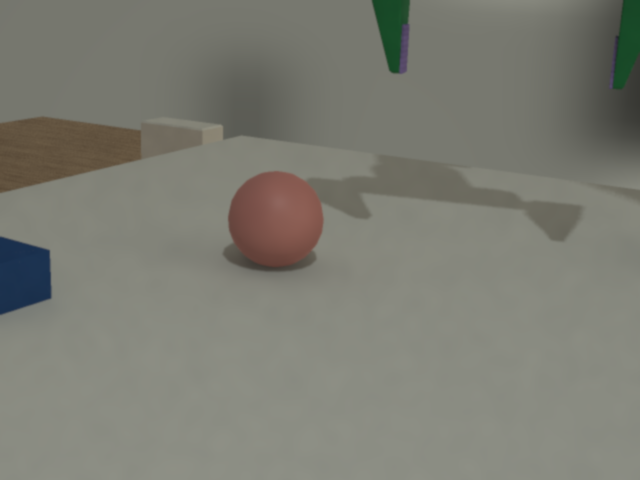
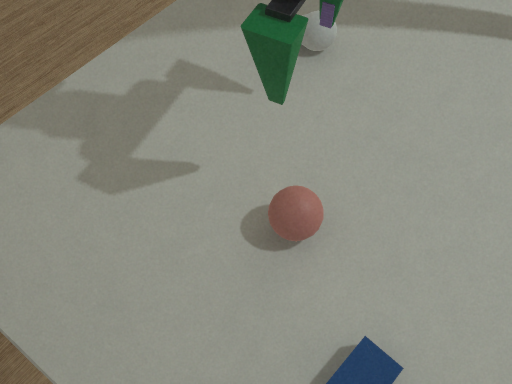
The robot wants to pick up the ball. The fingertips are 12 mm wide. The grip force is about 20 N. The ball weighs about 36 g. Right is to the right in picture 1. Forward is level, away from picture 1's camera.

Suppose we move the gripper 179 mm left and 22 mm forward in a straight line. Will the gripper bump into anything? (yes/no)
no
